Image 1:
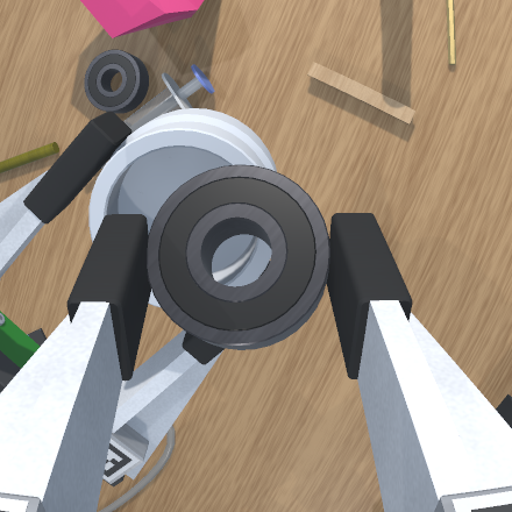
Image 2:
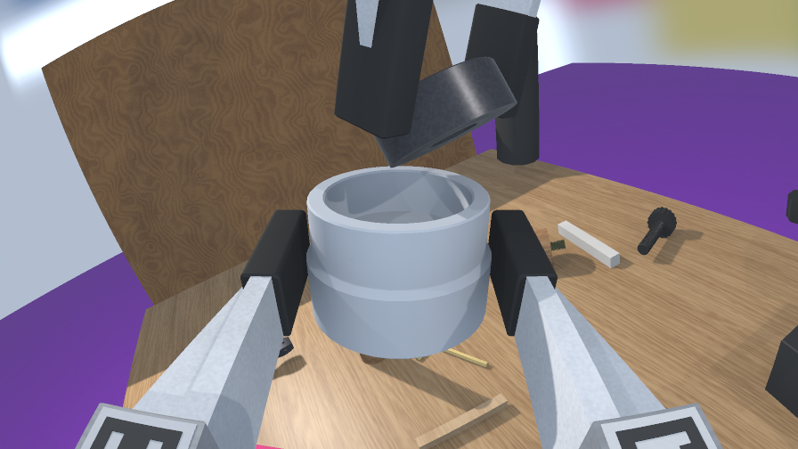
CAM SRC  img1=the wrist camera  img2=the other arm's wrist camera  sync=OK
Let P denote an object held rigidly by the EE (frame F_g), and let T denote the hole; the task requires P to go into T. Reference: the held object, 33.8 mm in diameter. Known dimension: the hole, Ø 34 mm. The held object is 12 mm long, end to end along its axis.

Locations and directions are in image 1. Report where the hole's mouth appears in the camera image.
(181, 224)

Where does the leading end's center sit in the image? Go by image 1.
(243, 265)

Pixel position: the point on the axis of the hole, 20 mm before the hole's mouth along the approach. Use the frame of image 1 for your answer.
(167, 256)

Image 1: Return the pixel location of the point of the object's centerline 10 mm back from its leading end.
(237, 253)

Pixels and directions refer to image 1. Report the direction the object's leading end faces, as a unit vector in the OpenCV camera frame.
[0.13, 0.28, 0.95]

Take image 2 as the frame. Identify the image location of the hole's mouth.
(398, 192)

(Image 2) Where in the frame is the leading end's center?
(453, 135)

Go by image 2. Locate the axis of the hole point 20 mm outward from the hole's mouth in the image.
(397, 105)

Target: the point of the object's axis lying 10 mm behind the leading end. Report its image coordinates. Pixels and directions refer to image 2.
(434, 98)

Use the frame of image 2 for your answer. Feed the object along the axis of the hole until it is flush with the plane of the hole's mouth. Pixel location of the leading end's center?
(452, 182)

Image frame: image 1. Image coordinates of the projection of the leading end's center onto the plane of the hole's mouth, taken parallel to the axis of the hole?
(244, 245)

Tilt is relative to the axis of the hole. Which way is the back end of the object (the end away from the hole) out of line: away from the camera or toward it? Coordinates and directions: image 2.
Away from the camera

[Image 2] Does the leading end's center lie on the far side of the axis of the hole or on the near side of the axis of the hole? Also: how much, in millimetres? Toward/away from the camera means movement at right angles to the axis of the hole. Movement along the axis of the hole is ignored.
7.2 mm to the far side

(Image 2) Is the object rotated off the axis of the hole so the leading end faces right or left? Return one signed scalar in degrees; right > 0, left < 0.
+28

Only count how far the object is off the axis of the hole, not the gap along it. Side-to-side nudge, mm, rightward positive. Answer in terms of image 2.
-12.7 mm

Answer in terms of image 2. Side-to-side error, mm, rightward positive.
12.7 mm

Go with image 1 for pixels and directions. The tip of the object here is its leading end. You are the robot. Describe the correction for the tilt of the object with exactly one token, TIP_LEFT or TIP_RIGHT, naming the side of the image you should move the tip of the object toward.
TIP_LEFT

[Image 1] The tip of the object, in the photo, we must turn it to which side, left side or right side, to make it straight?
left

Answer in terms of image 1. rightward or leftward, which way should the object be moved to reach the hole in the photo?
leftward

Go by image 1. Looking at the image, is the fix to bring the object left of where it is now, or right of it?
The fix is to bring it left.

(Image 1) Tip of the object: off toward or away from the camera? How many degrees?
Away, 31°
